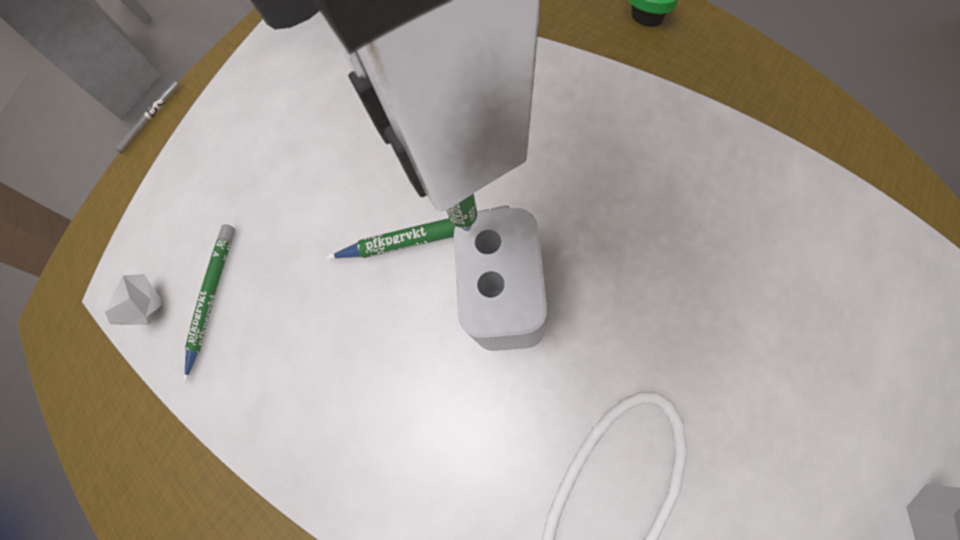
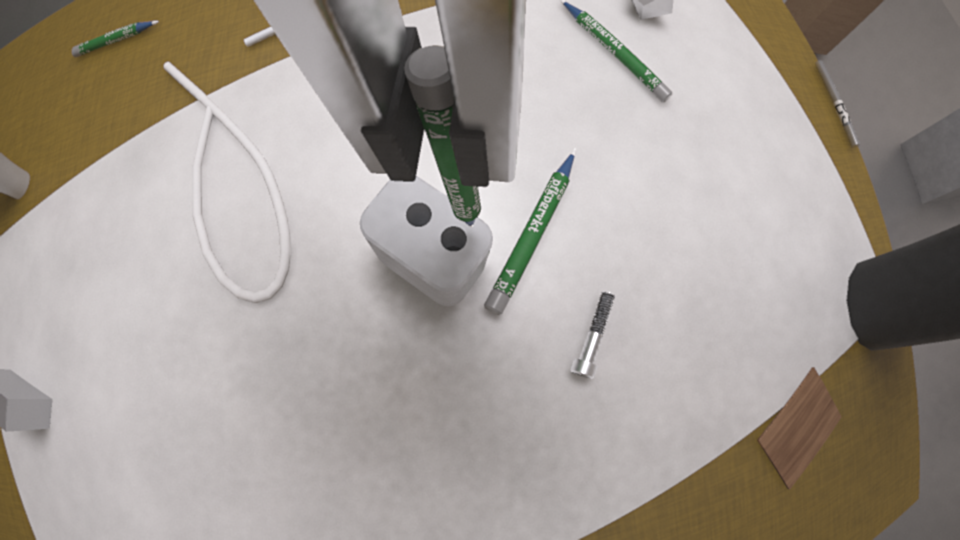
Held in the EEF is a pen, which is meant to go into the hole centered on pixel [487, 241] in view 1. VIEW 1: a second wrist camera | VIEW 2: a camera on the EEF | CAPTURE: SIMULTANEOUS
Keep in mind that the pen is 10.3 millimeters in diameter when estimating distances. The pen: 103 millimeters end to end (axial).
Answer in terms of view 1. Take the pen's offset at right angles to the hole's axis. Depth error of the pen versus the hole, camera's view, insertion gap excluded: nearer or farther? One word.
farther

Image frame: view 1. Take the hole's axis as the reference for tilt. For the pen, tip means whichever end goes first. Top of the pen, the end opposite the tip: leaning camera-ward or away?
Camera-ward

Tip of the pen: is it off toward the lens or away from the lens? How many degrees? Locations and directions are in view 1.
Away from the lens, 6.4°

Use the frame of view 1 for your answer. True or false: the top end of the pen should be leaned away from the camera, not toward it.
True

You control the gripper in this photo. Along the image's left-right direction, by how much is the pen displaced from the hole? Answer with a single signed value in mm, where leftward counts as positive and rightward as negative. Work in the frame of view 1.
+6.0 mm

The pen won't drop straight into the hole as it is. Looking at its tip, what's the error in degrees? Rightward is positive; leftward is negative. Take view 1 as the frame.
-2.4°

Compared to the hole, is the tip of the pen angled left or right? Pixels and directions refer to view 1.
Left.

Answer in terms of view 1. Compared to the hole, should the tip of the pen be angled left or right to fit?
Right.
